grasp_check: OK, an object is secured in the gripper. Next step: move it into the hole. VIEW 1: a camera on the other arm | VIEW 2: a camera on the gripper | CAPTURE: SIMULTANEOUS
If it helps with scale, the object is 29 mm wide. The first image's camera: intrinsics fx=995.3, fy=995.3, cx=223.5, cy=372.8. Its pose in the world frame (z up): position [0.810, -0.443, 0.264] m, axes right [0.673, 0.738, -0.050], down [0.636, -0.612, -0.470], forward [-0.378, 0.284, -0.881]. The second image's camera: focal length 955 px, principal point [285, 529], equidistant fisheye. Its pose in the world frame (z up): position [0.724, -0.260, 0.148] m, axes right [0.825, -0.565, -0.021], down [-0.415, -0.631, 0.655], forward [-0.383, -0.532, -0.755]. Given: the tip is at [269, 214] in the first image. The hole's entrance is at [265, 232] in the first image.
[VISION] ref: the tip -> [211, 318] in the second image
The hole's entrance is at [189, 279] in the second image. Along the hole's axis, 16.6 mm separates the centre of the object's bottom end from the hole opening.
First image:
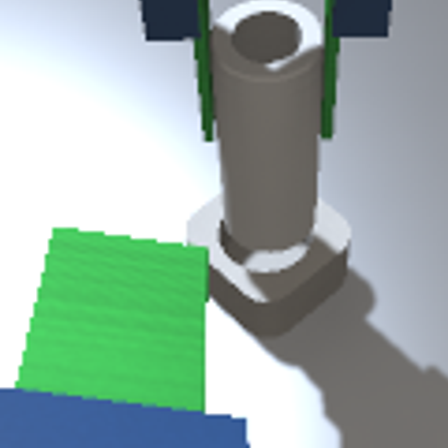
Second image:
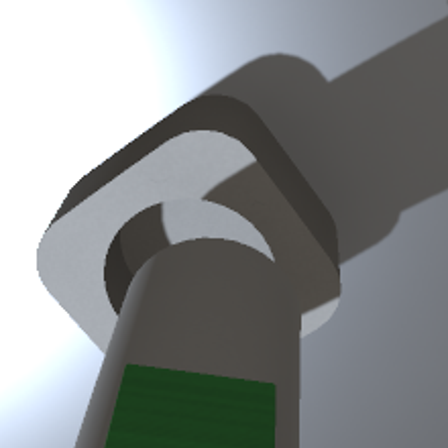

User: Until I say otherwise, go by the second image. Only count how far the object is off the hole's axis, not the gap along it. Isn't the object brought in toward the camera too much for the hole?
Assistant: Yes
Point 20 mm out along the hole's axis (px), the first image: [264, 194]
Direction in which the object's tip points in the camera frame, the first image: [0.05, 0.47, 0.88]
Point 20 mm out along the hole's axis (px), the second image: [176, 333]
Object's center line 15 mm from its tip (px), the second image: [203, 366]
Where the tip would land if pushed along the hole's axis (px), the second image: [219, 274]
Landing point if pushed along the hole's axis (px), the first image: [270, 245]
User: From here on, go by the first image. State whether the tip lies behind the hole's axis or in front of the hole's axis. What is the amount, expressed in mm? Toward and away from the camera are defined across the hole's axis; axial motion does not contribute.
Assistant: In front, 5 mm
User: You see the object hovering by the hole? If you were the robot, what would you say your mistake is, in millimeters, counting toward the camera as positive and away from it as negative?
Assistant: +5 mm
